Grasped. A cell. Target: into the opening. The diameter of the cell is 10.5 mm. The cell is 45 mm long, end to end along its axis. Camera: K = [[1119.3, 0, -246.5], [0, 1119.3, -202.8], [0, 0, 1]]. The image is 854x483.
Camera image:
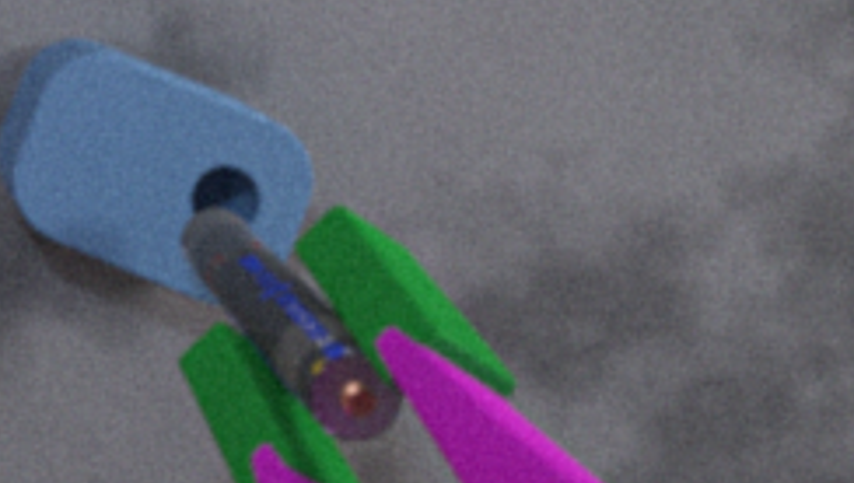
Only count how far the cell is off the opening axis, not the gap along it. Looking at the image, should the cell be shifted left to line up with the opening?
No
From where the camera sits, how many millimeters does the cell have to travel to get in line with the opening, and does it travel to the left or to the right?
4.6 mm, to the right
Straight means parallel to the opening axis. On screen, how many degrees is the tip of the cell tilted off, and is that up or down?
2°, up
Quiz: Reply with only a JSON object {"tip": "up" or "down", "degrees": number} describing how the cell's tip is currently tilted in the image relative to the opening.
{"tip": "up", "degrees": 2}
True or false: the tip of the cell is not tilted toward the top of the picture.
False
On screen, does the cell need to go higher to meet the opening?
Yes
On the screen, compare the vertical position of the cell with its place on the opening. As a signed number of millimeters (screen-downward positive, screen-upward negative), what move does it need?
-4.0 mm
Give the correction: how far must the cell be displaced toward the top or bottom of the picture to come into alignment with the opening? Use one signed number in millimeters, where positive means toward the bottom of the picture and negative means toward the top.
-4.0 mm
